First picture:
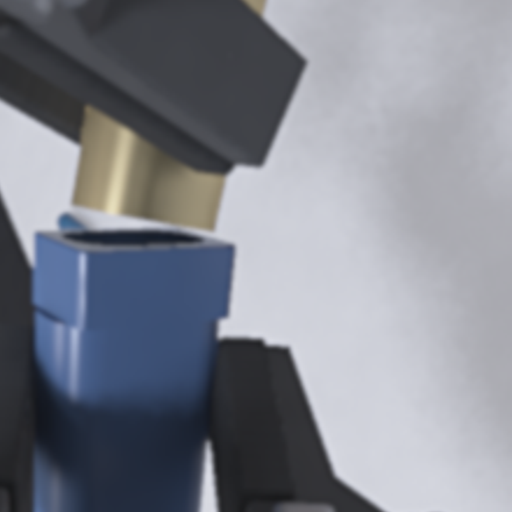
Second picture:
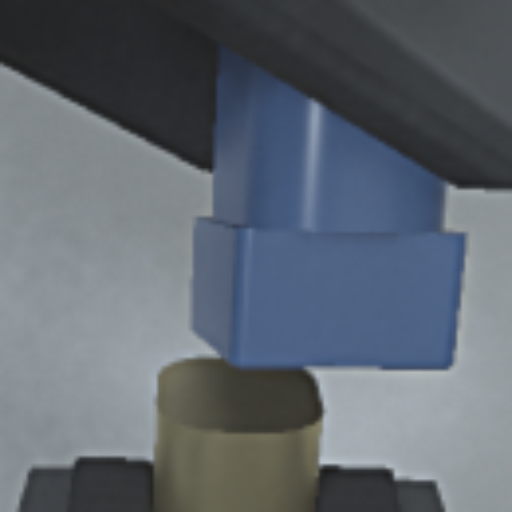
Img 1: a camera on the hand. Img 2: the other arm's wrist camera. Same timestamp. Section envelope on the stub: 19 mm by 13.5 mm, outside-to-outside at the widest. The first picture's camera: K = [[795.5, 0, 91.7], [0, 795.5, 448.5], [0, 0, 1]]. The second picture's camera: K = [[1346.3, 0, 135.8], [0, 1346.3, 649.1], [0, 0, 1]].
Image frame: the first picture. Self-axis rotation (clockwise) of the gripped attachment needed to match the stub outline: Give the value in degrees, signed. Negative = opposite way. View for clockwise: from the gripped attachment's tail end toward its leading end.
8.1
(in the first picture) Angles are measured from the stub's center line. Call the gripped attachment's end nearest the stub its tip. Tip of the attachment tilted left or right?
Left
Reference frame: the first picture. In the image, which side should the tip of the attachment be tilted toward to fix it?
Right
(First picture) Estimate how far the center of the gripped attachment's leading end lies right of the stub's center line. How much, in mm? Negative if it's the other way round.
-1
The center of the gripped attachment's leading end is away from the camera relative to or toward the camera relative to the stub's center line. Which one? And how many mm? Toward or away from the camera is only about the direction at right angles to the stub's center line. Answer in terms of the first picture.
7 mm away
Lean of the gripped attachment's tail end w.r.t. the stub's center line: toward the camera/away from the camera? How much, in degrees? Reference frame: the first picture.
5.8° away
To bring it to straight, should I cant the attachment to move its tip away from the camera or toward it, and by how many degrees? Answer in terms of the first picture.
Tip away from the camera, 5.8°
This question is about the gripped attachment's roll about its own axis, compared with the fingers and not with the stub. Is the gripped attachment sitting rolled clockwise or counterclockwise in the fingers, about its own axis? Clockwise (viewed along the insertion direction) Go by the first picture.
clockwise
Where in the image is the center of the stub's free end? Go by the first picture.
(143,218)
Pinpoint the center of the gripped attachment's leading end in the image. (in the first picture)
(133,237)
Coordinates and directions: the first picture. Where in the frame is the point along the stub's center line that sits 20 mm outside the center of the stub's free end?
(113,370)
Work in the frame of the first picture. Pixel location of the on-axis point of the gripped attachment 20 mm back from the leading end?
(125,377)
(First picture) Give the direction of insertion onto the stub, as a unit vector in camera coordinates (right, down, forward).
[0.18, -0.93, -0.30]
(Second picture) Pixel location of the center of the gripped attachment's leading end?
(311,349)
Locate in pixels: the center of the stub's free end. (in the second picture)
(238,391)
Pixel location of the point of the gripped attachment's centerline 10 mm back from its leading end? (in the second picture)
(319,223)
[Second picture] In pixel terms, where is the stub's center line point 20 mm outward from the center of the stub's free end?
(255,135)
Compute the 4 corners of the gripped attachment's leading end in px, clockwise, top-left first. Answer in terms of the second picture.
(187,331), (376,333), (458,370), (231,368)
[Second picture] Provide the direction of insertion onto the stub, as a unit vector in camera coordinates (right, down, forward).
[-0.02, 0.87, 0.50]
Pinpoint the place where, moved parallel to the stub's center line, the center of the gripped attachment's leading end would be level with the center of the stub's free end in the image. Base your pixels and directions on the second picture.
(308,381)
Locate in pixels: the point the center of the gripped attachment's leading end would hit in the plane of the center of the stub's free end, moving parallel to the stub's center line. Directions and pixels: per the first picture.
(137,216)
